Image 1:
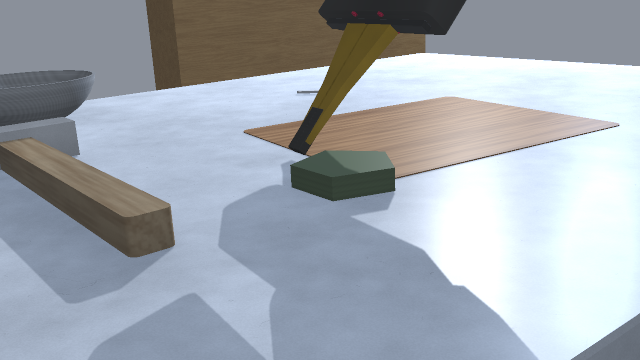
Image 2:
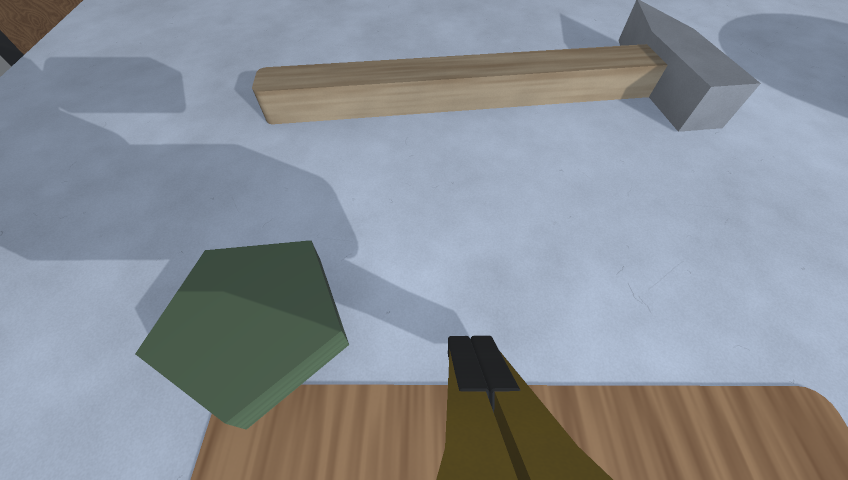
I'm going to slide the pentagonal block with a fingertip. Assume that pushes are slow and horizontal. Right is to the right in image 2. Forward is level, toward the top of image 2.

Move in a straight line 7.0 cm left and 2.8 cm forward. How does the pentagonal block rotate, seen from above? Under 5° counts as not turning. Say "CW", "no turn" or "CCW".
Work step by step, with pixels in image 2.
The push goes from (470, 345) to (296, 278).
In image 2, it goes mostly left.
The center of mass is at (254, 319).
The push's line passes above the center of mass.
Pushing left, above the center of mass, turns it counterclockwise.
Answer: CCW
